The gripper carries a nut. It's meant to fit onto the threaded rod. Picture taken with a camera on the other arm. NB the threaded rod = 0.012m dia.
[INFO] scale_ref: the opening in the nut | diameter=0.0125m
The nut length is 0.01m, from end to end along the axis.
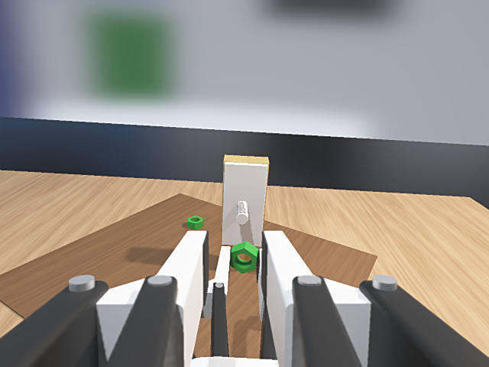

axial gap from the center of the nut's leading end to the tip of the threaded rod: 64.6 mm
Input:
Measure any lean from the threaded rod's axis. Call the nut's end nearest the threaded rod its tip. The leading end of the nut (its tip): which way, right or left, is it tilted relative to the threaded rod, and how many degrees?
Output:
Right, 10°
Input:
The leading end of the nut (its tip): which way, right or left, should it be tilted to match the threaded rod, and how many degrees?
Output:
Left, 10°
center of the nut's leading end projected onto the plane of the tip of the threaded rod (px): (245, 215)
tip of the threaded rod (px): (241, 219)
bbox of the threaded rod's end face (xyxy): [235, 213, 248, 224]
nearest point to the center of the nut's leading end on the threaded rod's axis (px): (241, 258)
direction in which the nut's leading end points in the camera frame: [0.17, -0.36, 0.92]
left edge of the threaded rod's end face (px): (235, 219)
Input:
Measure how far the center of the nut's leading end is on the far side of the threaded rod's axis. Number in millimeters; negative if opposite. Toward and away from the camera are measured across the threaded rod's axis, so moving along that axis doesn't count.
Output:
-4.0
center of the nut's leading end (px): (245, 253)
